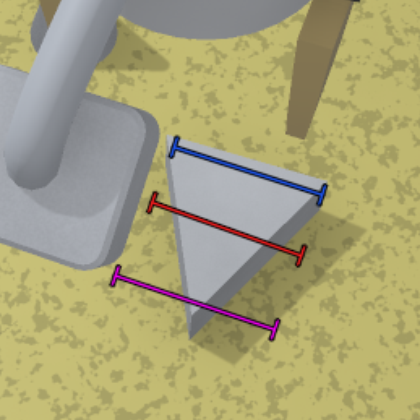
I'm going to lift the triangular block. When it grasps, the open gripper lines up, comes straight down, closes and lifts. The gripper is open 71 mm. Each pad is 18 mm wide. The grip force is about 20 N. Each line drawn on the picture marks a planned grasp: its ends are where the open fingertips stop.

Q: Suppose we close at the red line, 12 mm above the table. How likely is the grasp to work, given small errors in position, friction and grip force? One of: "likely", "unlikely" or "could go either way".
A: likely
